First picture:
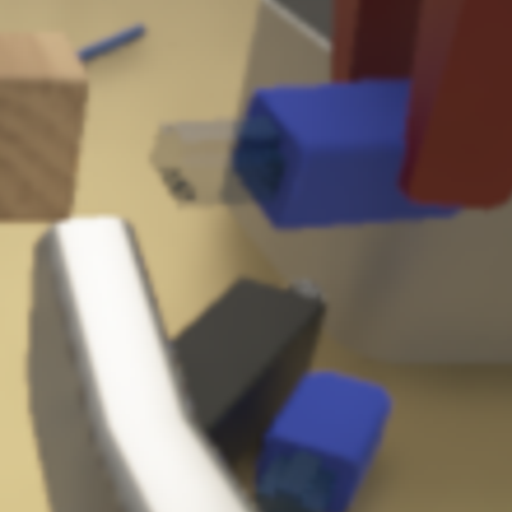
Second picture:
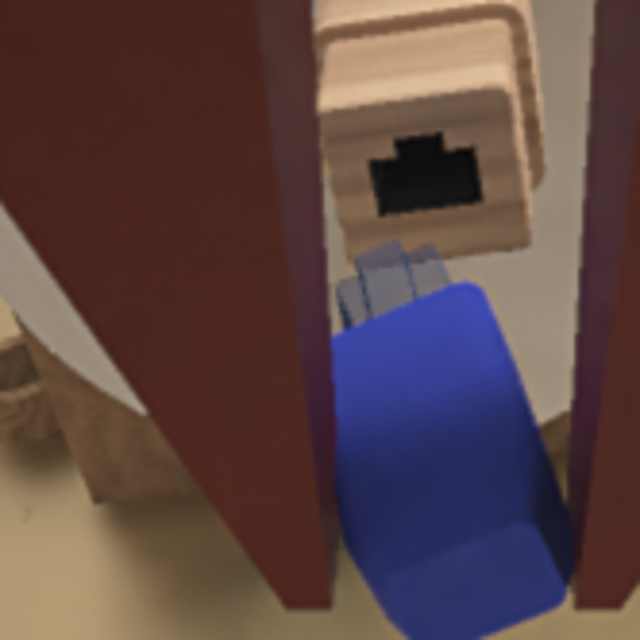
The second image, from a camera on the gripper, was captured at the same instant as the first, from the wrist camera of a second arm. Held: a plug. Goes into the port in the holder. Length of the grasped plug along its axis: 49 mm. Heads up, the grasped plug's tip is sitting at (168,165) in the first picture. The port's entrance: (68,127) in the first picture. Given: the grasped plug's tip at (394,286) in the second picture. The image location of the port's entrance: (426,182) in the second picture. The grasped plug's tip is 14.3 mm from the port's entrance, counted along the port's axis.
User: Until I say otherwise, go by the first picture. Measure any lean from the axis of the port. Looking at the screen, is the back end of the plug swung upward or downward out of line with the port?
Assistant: upward

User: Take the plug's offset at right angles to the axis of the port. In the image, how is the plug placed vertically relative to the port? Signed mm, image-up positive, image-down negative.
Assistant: -5.0 mm

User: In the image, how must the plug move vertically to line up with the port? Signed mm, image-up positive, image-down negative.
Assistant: +5.0 mm

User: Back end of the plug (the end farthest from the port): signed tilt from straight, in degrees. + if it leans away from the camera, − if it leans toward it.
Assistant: 9.8°

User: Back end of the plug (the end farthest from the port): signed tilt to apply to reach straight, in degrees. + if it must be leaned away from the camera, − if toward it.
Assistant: -9.8°

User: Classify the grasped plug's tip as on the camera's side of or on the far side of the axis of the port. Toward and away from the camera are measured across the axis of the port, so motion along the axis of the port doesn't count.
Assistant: camera's side

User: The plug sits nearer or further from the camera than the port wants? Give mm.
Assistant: Nearer, 2.1 mm.

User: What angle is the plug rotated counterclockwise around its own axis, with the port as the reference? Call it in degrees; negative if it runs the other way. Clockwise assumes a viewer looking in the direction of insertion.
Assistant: 11.7

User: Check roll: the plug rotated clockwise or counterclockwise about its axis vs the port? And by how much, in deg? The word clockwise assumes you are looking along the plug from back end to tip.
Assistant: 11.7° counterclockwise
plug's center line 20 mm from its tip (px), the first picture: (296,157)
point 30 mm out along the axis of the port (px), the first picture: (275,132)
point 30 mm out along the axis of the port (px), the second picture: (418,338)
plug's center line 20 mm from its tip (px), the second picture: (423,392)
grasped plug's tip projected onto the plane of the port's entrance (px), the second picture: (400,216)
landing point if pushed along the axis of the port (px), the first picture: (68,163)

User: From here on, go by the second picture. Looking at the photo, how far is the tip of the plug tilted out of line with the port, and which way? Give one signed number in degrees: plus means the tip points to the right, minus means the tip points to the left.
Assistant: -10.3°

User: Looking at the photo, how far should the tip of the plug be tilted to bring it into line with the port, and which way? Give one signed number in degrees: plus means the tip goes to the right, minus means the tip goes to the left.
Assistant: 10.3°

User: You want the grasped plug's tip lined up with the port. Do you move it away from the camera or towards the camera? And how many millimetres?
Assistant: 4.7 mm towards
